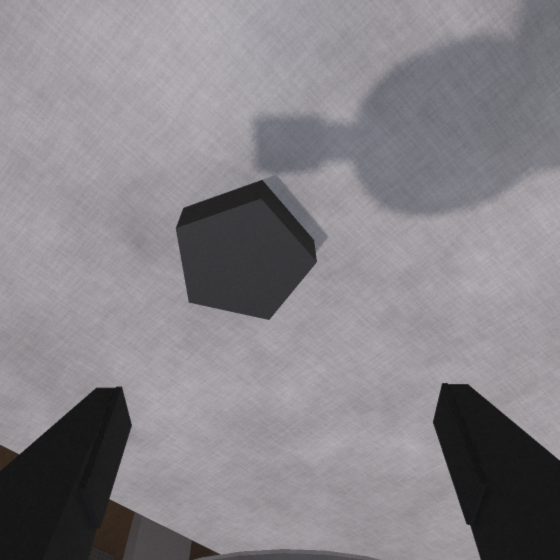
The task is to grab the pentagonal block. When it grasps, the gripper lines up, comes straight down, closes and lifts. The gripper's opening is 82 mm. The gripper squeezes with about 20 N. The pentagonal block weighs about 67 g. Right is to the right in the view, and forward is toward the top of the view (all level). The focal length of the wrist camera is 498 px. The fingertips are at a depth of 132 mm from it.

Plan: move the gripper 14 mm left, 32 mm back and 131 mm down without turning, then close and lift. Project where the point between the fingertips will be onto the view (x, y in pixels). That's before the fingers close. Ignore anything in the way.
(252, 255)

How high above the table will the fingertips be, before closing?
10 mm

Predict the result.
It's held firmly, and lifts cleanly.

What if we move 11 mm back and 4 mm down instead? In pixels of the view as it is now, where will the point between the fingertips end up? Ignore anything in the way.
(281, 421)

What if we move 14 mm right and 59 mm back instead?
(325, 528)

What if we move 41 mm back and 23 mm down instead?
(281, 436)

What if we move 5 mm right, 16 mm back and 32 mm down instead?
(295, 365)

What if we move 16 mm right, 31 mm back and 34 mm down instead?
(324, 391)

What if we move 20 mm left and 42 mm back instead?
(218, 498)

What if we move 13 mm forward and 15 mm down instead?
(281, 329)

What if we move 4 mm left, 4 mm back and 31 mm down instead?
(269, 339)
